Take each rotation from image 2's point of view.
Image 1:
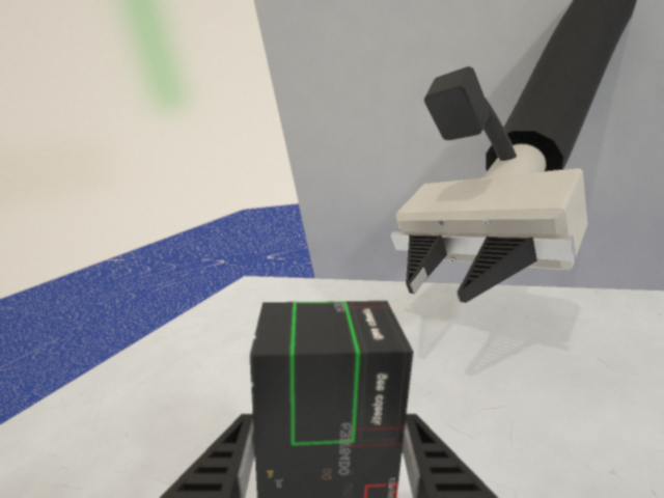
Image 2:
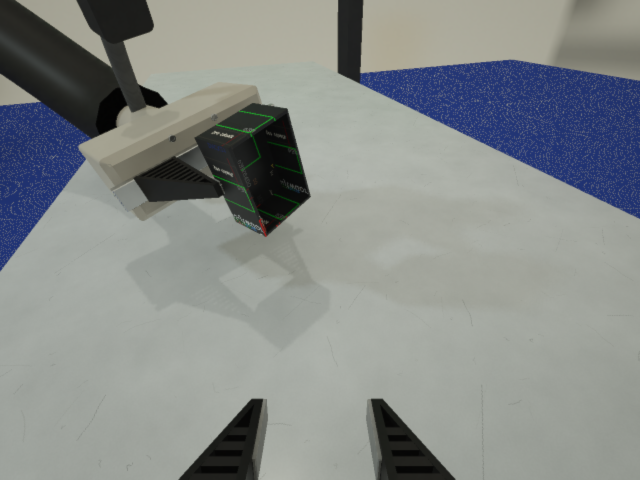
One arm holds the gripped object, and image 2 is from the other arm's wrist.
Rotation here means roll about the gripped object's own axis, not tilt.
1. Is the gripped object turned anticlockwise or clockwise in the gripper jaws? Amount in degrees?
Anticlockwise, 1 deg

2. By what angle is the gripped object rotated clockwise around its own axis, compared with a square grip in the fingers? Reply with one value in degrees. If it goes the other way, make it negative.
-1
